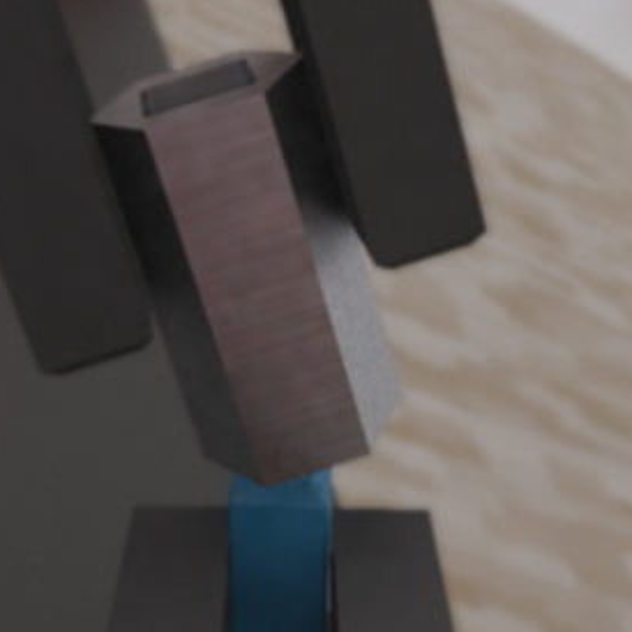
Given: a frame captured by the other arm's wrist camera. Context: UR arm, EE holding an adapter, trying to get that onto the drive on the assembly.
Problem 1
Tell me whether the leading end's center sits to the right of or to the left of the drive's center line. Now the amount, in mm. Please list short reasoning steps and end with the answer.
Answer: Leading end at (304, 428), drive at (281, 463)
Gap along the axis ≈ 5.2 mm
Pushed straight on, it lands at (304, 475)
Its miss has a component of 22.9 px to the right
Scale that way ≈ 10.4 px/mm
Offset = 22.9 / 10.4 = 2.2 mm
So: right, 2.2 mm
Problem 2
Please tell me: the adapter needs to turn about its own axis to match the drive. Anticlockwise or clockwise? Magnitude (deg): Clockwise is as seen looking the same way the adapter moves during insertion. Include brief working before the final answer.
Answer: Across its leading end, its midline runs from (211, 458) to (397, 399)
Matched to the drive, that would run from (211, 447) to (400, 409)
So it's rolled about 13° anticlockwise
So: clockwise, 13°
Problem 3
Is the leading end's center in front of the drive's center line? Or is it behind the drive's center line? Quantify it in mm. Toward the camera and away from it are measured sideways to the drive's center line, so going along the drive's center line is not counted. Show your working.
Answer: Leading end at (304, 428), drive at (281, 463)
Gap along the axis ≈ 5.2 mm
Pushed straight on, it lands at (304, 475)
Its miss has a component of 12.1 px toward the viewer
Scale that way ≈ 5.82 px/mm
Offset = 12.1 / 5.82 = 2.1 mm
So: in front, 2.1 mm
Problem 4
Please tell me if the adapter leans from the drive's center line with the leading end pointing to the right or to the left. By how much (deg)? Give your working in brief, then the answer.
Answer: Leading end at (304, 428)
30 mm back along its center line: (211, 135)
If it were straight, that would be at (306, 126)
The difference has a component of 94.8 px to the left
At about 11.67 px/mm, that's 94.8 / 11.67 = 8.1 mm
Its rear end leans asin(8.1 / 30) = 16° that way, so its leading end points to the right
So: right, 16°
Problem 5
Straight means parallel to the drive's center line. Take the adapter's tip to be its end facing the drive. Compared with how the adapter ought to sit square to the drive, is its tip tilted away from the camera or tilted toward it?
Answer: Toward it
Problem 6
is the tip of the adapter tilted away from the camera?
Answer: no
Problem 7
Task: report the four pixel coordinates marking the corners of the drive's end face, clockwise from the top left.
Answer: (245, 439), (323, 443), (319, 488), (236, 484)
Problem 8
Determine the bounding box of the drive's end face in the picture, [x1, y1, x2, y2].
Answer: [236, 439, 323, 488]
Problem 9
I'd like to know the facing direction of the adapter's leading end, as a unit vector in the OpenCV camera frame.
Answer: [0.28, 0.89, 0.35]
